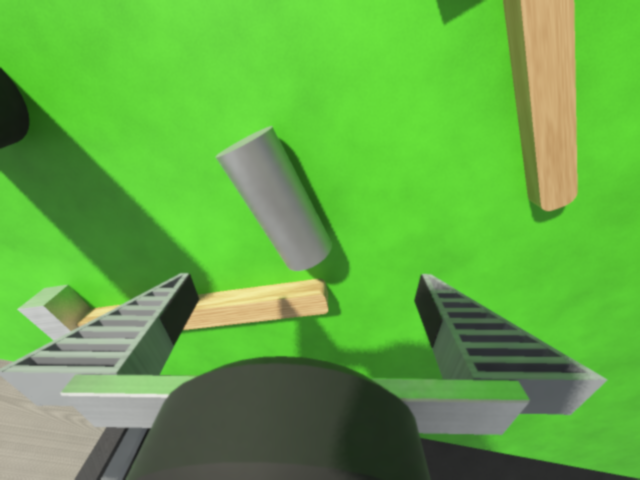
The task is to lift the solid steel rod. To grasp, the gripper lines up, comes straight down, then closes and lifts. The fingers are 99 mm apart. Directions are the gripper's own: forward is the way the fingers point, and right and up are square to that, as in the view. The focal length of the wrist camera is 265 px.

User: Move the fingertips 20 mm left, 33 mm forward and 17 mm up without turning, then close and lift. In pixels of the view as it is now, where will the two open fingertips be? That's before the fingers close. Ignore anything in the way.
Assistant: [174, 218] and [364, 218]

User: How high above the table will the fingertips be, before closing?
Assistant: 31 mm

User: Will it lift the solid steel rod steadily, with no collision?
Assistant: No.
